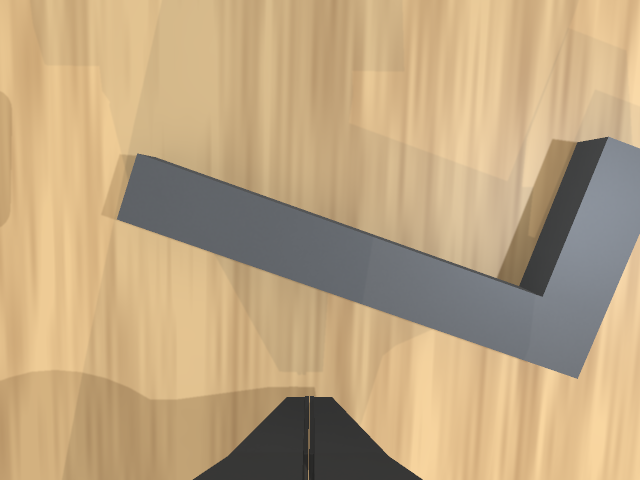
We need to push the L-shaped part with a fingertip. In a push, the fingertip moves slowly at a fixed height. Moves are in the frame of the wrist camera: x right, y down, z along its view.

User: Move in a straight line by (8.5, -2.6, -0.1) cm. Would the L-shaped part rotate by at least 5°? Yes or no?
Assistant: Yes

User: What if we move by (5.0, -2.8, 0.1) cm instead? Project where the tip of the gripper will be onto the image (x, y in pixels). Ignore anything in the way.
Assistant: (480, 310)
